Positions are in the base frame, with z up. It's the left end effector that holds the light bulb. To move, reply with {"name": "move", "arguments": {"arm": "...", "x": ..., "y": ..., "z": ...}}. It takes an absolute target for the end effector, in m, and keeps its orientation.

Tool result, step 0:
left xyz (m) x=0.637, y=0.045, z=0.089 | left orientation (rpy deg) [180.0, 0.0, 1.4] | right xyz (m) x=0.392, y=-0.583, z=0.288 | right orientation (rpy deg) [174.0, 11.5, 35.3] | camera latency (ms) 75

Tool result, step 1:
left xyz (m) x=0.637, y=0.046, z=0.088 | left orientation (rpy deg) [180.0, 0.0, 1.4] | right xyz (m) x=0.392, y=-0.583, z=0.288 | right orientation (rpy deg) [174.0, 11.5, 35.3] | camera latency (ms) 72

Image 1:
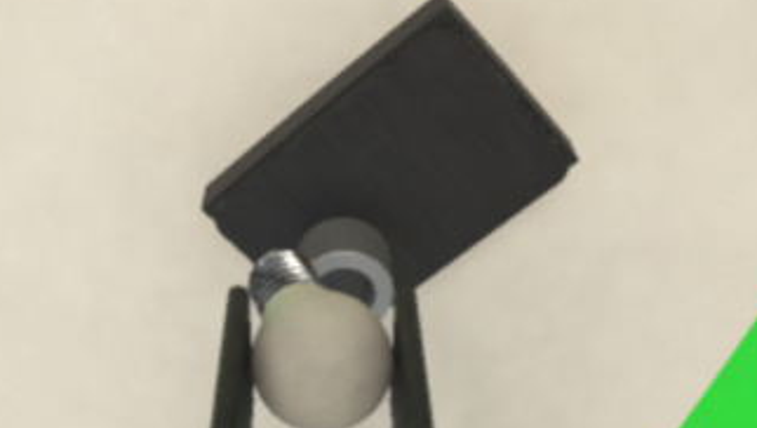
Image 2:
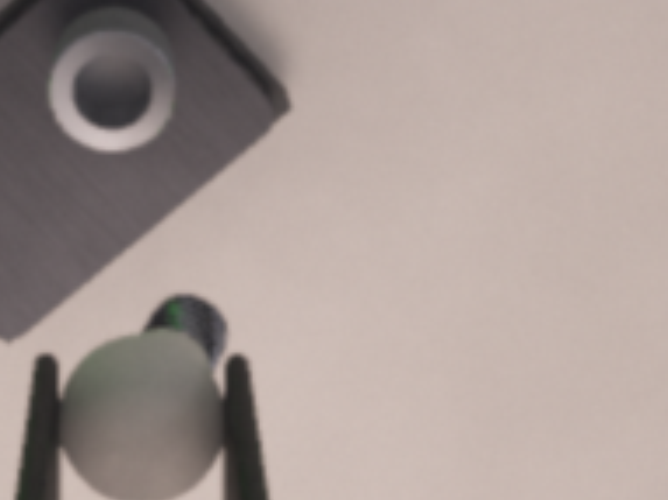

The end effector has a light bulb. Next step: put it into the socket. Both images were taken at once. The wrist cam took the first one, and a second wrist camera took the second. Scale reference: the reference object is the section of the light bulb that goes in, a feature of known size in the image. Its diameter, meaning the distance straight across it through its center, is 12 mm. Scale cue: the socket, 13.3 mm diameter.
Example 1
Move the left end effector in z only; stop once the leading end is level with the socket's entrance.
{"name": "move", "arguments": {"arm": "left", "x": 0.637, "y": 0.046, "z": 0.054}}

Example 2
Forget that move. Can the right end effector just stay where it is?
{"name": "move", "arguments": {"arm": "right", "x": 0.392, "y": -0.583, "z": 0.288}}
